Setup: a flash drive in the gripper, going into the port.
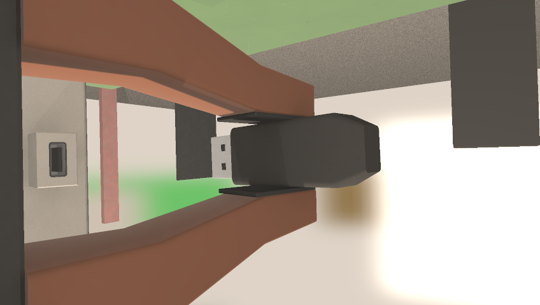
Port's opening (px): (58, 159)
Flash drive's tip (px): (217, 157)
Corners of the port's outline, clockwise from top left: (50, 143), (64, 143), (65, 175), (51, 175)
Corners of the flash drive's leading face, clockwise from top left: (210, 137), (222, 137), (224, 177), (212, 178)
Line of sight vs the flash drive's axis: 37 deg
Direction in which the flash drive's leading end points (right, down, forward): [-0.72, 0.05, 0.70]

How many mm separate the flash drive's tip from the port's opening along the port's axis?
Unclear from nearly end-on: about 64 to 80 mm. A side view would help.
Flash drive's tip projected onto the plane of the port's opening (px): (126, 159)
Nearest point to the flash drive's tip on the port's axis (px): (128, 156)
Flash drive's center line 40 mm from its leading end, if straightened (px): (330, 154)

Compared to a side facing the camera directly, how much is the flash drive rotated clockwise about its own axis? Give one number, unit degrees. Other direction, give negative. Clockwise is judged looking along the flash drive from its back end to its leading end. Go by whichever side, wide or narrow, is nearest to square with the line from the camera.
1

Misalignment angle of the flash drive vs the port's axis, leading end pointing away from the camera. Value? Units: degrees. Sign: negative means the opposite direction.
-1

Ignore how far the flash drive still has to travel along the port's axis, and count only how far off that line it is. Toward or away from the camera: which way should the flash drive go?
Toward the camera

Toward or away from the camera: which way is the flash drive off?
Away from the camera
